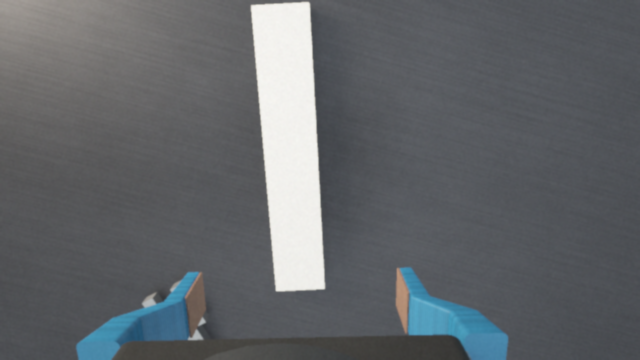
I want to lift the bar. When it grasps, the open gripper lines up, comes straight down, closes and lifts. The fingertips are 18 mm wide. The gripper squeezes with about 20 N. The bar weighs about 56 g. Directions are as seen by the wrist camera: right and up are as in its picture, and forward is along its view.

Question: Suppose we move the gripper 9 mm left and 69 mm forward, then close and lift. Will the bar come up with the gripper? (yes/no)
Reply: yes

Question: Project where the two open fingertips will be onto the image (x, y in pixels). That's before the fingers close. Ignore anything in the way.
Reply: (222, 259) and (360, 256)

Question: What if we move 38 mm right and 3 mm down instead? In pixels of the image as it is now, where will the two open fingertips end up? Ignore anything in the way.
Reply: (289, 297) and (481, 293)

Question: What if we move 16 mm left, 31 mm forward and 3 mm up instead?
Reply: (191, 267) and (354, 264)
